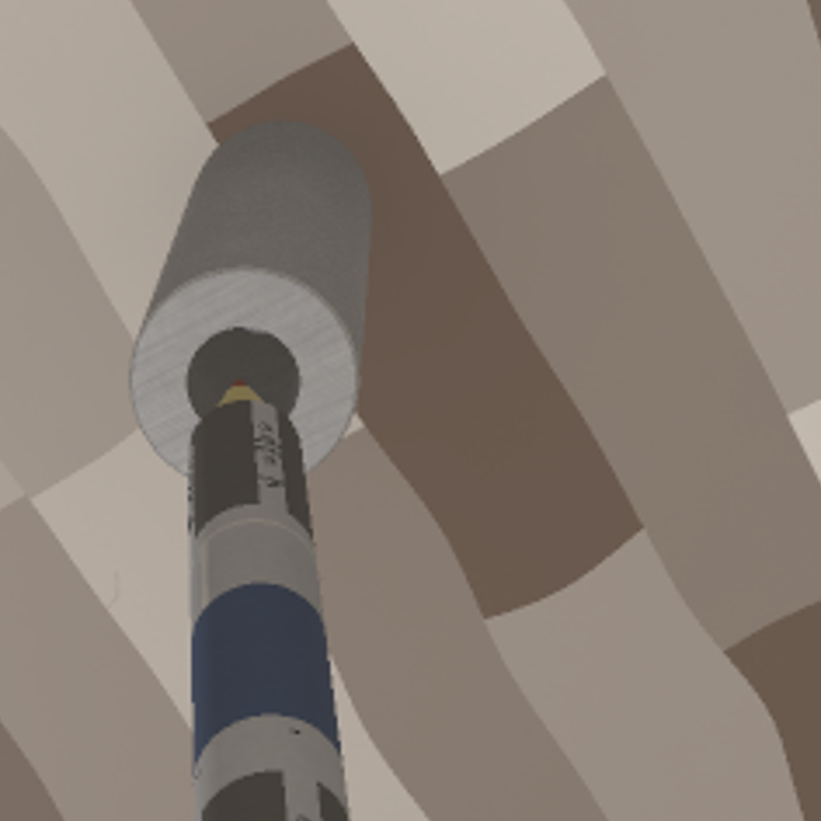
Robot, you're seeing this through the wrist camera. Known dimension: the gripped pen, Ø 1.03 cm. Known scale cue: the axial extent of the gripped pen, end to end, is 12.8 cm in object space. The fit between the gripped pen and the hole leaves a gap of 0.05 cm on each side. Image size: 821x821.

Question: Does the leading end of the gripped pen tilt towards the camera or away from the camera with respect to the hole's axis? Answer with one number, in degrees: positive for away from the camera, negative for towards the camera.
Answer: -2

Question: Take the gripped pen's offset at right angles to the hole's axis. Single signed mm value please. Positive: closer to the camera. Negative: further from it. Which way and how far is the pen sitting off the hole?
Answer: 1

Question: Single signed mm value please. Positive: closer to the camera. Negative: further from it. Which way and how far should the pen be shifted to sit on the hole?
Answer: -1

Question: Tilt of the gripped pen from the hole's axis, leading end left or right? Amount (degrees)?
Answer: Left, 6 degrees

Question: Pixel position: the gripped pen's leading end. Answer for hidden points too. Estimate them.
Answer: x=238, y=384

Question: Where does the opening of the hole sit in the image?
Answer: x=243, y=383

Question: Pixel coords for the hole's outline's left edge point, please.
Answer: x=187, y=371

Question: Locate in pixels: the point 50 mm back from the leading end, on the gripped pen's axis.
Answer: x=255, y=606

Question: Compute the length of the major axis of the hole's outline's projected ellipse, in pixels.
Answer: 114 px

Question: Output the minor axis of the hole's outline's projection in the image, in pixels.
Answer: 111 px

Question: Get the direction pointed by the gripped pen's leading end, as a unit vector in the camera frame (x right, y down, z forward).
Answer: [0.05, -0.53, 0.85]

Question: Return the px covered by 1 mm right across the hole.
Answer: 10.2

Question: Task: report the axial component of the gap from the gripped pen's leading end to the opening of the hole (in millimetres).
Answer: 5 mm

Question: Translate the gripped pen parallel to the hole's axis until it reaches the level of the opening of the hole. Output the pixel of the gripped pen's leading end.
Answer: x=242, y=370
